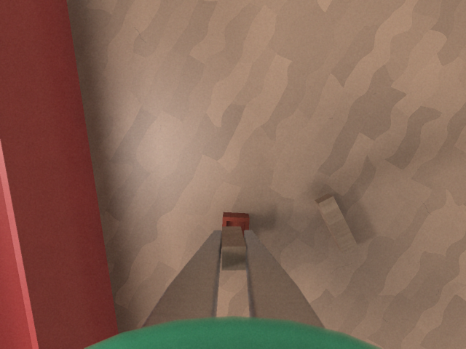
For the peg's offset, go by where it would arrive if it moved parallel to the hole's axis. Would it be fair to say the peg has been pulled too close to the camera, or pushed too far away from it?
pulled

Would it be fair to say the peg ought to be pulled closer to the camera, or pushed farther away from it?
pushed

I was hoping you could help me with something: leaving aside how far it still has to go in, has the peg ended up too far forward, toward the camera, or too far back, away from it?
forward

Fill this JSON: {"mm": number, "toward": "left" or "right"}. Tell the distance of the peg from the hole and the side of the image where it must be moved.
{"mm": 2, "toward": "right"}

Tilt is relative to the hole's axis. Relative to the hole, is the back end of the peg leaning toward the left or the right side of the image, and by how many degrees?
Toward the right side, 2 degrees

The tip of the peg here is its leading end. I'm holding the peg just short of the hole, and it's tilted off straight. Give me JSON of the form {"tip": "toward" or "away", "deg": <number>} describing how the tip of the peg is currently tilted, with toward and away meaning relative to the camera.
{"tip": "away", "deg": 2}

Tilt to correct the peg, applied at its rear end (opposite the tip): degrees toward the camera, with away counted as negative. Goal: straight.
-2°
